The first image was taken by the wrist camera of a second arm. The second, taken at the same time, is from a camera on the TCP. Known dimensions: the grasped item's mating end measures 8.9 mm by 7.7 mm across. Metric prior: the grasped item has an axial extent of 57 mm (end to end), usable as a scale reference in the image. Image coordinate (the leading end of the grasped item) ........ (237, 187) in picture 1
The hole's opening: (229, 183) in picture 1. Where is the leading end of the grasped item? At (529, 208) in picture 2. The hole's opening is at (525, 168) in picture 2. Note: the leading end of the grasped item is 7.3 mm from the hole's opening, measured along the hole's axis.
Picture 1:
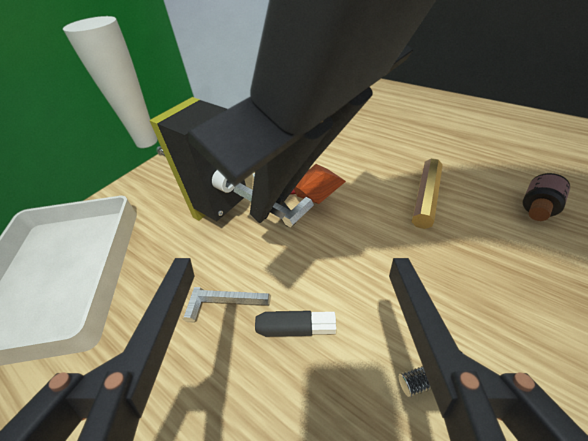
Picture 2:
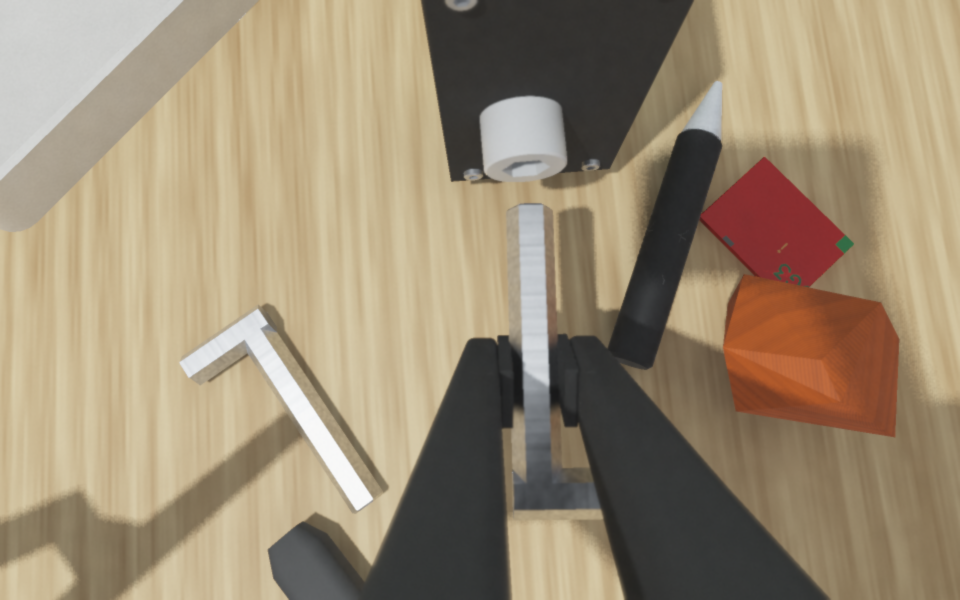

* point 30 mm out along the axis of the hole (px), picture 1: (260, 197)
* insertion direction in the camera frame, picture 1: [-0.80, -0.39, 0.45]
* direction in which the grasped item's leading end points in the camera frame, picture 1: [-0.77, -0.43, 0.48]
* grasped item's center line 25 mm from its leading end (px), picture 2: (533, 340)
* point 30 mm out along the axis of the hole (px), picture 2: (540, 326)
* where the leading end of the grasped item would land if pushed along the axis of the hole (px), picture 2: (526, 171)
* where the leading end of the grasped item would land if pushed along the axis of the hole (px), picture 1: (230, 184)
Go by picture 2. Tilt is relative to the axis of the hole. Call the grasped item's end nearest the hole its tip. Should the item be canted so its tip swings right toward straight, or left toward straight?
Left
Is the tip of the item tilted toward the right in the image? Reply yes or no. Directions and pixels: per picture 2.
yes
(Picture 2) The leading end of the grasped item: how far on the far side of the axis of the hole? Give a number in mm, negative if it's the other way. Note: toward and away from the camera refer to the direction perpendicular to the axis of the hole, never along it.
1.6
